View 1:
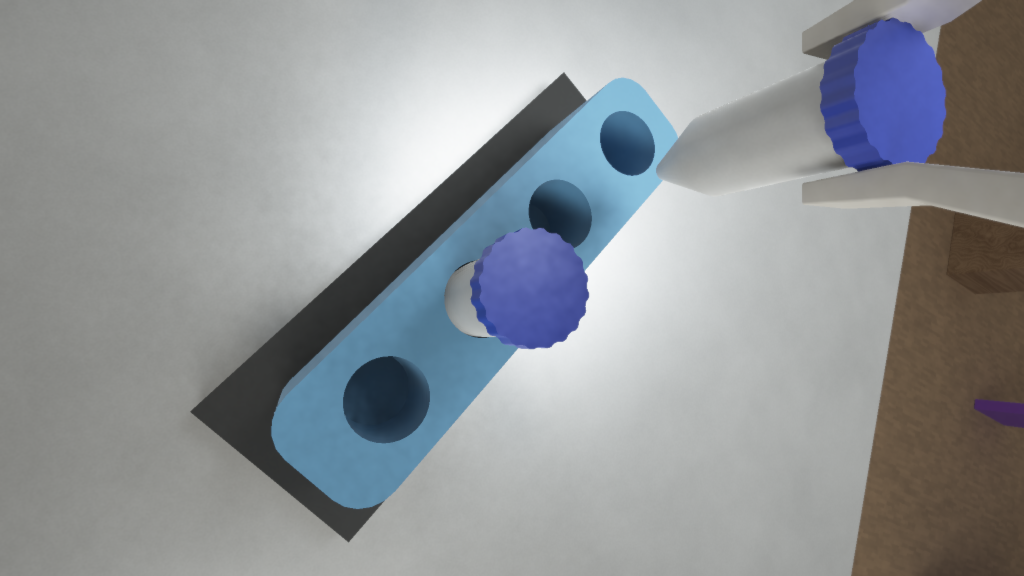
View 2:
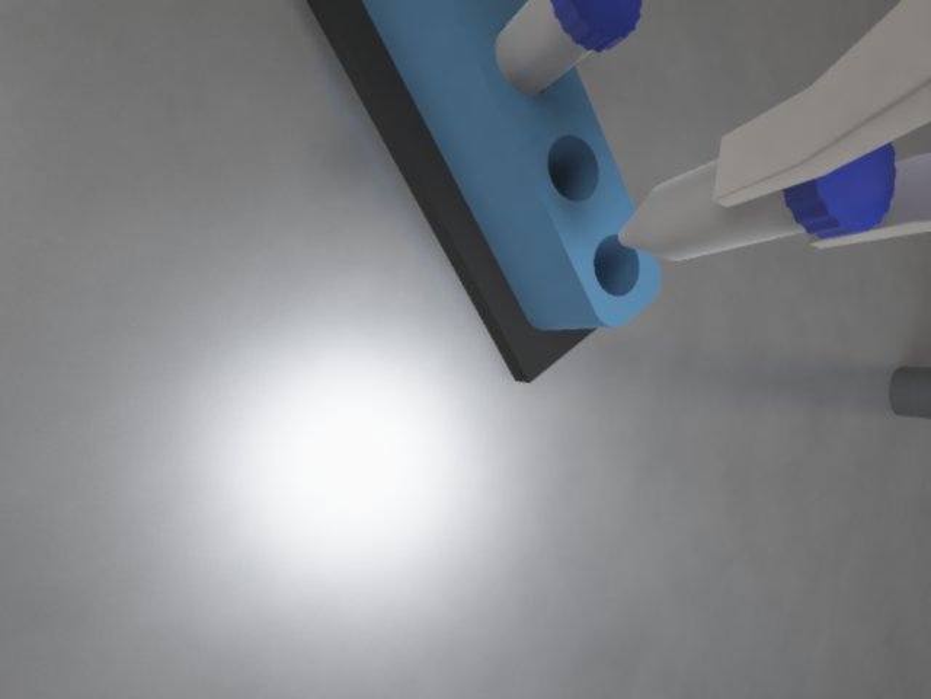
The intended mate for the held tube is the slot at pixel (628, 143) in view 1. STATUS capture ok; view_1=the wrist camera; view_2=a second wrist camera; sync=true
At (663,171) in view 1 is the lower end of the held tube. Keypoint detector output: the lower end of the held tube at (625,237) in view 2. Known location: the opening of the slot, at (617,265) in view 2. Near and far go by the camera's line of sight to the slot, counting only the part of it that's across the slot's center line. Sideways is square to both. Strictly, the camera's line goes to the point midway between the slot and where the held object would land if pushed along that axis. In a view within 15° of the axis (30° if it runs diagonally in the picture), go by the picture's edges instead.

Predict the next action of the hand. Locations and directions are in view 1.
Swing the held tube's back end 4° up in the image and 2° away from the camera, pivoting on its tip. Move the held tube 13 mm up in the image and 9 mm away from the camera. Then push it straight in.
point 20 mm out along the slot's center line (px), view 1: (668,119)
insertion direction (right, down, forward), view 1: [-0.39, 0.09, 0.92]
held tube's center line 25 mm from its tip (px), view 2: (689,216)
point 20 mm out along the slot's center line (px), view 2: (662,256)
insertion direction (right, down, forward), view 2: [-0.47, -0.02, 0.88]
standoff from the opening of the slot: 18 mm
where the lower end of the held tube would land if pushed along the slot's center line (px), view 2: (585,248)
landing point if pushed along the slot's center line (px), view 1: (626,188)
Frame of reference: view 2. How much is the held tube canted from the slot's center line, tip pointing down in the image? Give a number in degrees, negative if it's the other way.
2
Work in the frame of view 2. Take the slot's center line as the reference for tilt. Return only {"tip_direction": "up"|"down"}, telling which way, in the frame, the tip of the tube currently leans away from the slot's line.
{"tip_direction": "down"}
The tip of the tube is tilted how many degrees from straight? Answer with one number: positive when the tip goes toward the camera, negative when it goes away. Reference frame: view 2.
-4°
